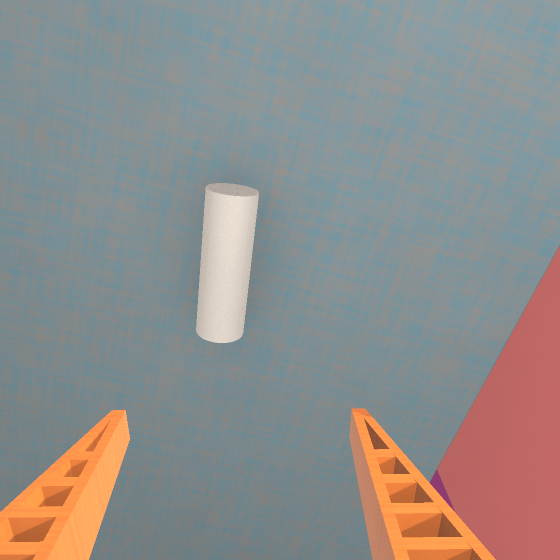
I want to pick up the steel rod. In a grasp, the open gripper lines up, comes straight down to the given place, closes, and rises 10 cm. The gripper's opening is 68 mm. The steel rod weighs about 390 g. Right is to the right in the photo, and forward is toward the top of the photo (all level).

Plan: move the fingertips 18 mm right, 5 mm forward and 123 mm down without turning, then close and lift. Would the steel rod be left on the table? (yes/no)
yes

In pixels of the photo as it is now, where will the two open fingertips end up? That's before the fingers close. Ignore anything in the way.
(223, 262) and (348, 262)

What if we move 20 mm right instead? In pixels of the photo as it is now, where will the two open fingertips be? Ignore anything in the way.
(194, 423) and (416, 422)
